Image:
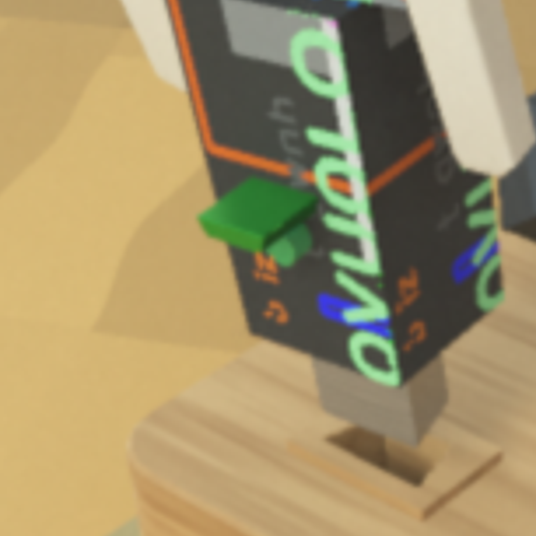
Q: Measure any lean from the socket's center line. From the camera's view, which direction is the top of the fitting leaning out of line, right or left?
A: Left
